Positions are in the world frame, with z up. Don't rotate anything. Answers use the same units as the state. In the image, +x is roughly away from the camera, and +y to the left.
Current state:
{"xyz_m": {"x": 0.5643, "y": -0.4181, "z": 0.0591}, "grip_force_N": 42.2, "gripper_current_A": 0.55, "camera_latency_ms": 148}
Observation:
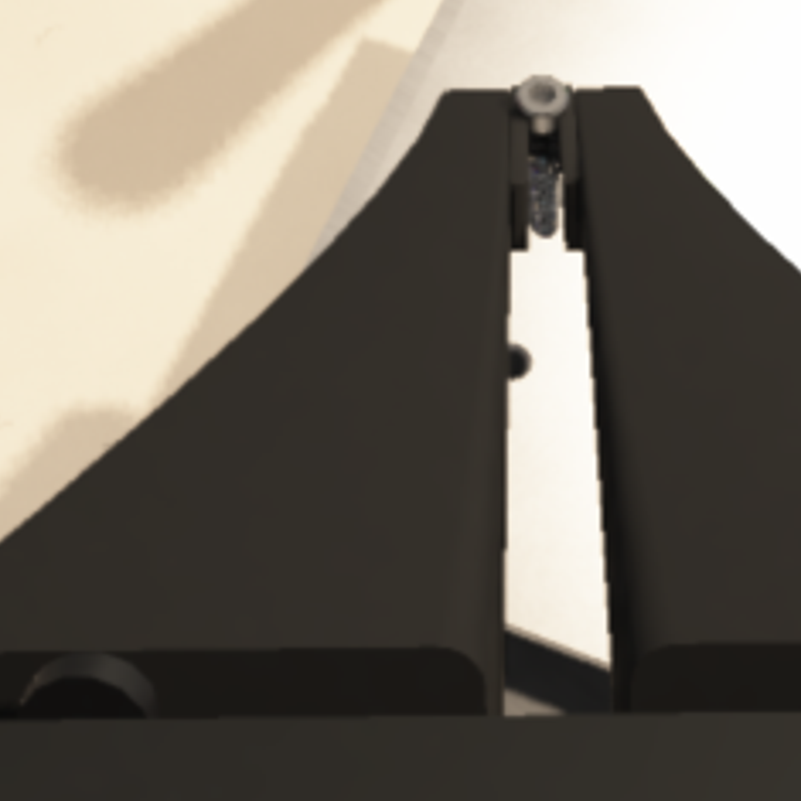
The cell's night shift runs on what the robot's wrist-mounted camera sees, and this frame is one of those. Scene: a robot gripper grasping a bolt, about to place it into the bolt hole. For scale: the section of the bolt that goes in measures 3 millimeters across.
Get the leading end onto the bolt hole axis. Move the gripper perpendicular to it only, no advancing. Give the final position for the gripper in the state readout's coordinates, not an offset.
{"x": 0.5628, "y": -0.4166, "z": 0.0591}
